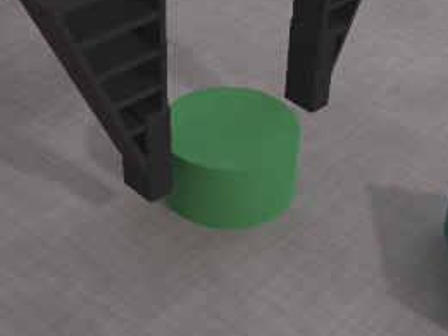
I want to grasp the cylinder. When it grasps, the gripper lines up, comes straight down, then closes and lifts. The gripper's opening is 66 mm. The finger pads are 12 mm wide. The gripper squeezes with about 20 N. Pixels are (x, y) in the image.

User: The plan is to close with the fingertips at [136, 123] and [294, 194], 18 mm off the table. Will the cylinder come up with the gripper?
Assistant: Yes.
